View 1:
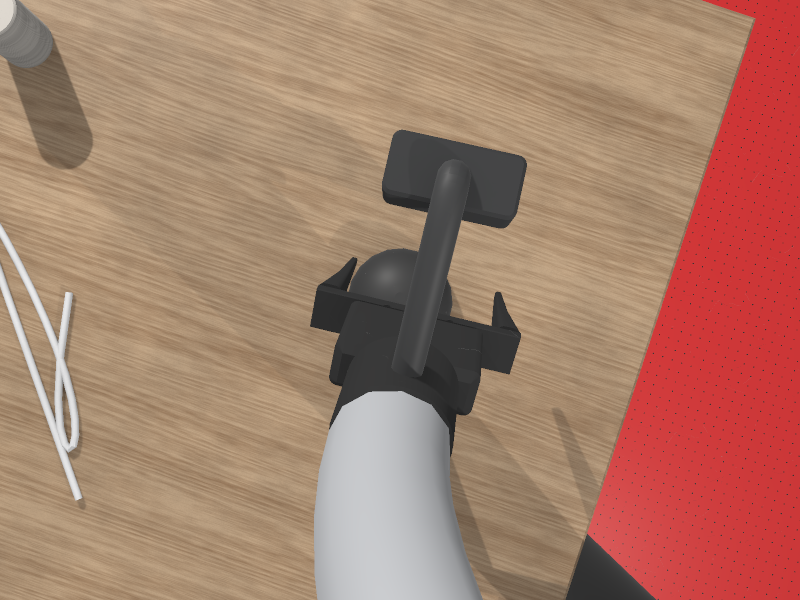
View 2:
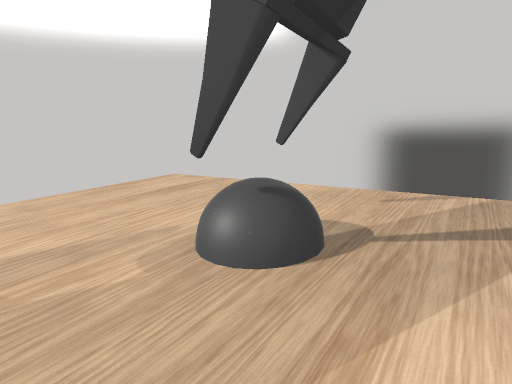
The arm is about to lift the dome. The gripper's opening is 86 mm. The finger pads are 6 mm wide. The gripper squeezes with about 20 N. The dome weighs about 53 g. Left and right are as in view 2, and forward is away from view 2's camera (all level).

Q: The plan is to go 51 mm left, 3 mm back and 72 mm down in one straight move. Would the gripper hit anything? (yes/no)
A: yes
